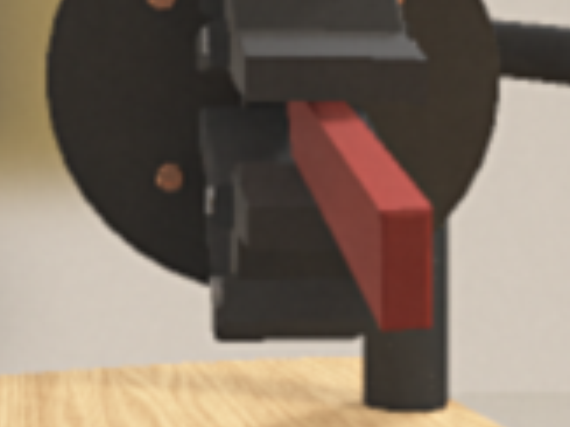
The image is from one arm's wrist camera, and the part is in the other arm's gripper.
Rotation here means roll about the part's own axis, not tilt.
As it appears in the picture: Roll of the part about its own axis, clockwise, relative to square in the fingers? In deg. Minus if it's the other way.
-4
